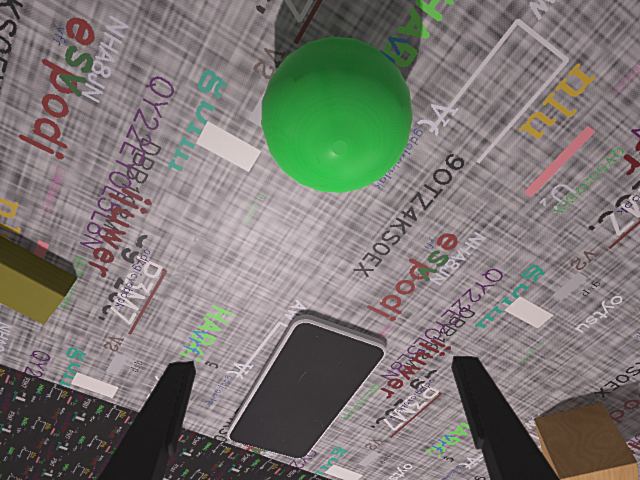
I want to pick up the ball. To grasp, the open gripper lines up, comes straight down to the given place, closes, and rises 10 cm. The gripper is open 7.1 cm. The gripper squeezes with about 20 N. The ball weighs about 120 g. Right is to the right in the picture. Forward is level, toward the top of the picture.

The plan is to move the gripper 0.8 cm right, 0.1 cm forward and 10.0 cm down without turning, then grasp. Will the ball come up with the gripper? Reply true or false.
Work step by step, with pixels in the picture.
Open fingertips: (258, 191) and (417, 188)
Their height above the table: 7.4 cm
Way in: clear.
Between the pads: nothing. They close 0.5 cm short of it.
Answer: false

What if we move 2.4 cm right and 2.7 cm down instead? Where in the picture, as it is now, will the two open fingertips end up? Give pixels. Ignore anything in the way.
(287, 302) and (507, 297)

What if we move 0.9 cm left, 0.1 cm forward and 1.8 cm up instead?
(140, 419) and (432, 414)

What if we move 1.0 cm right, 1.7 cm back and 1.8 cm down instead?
(243, 360) and (461, 356)

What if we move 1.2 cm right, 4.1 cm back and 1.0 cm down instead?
(252, 425) and (460, 421)
